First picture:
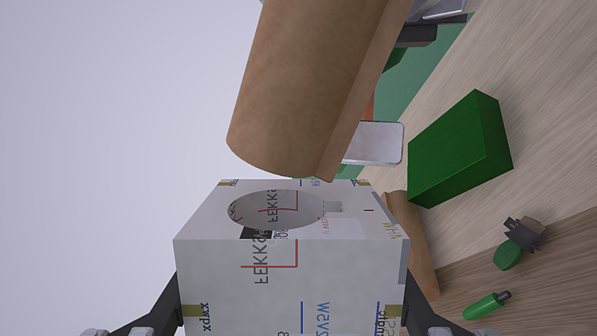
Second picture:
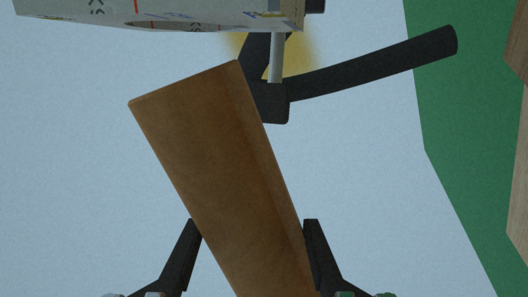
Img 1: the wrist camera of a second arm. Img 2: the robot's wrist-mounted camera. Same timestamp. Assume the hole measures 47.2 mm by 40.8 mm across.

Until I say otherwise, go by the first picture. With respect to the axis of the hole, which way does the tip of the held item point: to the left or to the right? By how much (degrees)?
left, 19 degrees

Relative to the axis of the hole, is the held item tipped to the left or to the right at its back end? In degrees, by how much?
right, 19 degrees

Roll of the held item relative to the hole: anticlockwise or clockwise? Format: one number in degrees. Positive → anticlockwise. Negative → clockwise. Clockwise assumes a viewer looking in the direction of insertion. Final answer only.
-14

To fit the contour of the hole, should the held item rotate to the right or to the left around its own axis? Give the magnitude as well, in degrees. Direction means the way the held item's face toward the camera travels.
right, 14 degrees

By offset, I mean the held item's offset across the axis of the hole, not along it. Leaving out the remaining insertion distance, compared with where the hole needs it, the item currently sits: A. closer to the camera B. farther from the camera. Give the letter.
B

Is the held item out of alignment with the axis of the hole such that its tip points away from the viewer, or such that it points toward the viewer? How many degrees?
away, 8 degrees

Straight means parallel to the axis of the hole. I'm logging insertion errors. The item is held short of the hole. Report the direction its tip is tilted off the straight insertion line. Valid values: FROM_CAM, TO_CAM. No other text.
FROM_CAM
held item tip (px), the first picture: (273, 154)
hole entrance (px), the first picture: (277, 206)
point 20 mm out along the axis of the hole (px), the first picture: (276, 159)
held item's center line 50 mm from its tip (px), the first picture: (318, 27)
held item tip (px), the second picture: (175, 82)
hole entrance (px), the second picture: (182, 26)
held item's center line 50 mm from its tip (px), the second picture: (224, 184)
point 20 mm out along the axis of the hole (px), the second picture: (186, 79)
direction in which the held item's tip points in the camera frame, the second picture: [-0.34, -0.87, -0.35]
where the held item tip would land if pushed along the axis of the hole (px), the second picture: (169, 25)
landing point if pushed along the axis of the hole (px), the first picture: (274, 201)
